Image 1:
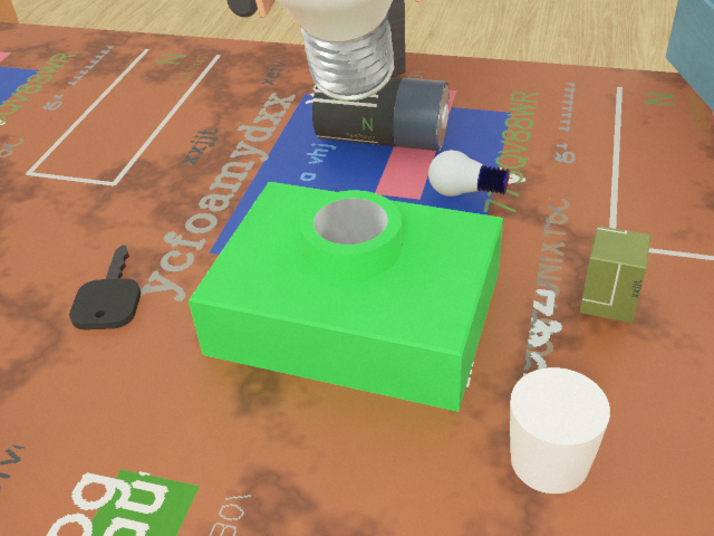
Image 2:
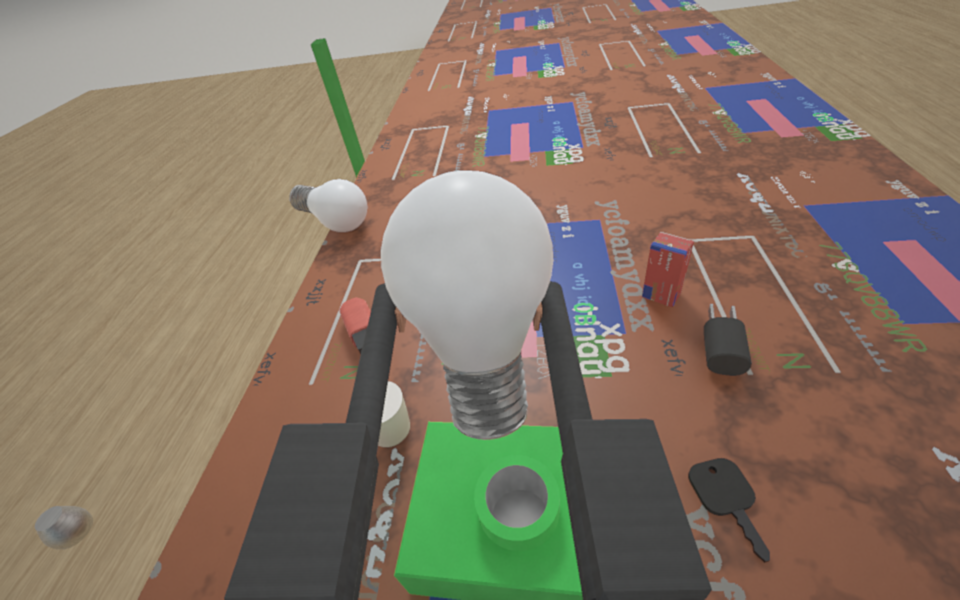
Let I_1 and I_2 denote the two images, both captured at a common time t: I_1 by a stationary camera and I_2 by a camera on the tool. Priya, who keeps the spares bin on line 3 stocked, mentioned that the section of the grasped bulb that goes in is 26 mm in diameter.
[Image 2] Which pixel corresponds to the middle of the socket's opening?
(516, 494)
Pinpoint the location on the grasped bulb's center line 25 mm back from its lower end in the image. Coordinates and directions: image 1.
(342, 8)
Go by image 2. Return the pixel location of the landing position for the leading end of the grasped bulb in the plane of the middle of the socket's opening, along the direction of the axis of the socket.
(505, 492)
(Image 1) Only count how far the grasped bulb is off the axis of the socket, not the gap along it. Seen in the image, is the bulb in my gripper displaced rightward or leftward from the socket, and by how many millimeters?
Rightward, 4.1 mm
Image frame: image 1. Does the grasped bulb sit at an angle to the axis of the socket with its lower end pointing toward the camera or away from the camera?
away
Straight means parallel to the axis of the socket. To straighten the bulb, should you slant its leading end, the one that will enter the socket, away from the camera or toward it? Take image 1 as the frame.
toward
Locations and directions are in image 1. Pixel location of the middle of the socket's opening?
(350, 220)
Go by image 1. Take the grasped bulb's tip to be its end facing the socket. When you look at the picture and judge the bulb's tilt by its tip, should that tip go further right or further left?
The tip should go further left.
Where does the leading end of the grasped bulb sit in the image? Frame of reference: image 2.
(490, 415)
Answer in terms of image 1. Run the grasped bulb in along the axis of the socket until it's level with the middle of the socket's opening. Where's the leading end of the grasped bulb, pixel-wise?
(362, 224)
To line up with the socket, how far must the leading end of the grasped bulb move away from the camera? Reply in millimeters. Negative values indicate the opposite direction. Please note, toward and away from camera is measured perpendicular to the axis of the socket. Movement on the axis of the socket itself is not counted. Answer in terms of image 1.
2.5
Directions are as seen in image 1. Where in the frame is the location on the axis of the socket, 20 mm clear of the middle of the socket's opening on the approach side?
(347, 175)
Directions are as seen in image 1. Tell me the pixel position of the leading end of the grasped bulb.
(352, 70)
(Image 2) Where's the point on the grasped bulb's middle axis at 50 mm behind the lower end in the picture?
(470, 278)
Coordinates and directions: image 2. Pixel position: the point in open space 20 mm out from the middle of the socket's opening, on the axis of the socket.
(513, 473)
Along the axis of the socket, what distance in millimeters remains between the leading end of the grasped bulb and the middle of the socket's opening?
60.5 mm
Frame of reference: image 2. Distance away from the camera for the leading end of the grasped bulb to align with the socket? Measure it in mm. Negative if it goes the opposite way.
-2.0
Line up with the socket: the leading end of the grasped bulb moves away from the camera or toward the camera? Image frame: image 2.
toward
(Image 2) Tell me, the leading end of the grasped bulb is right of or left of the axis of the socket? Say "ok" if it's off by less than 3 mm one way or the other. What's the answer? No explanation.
left
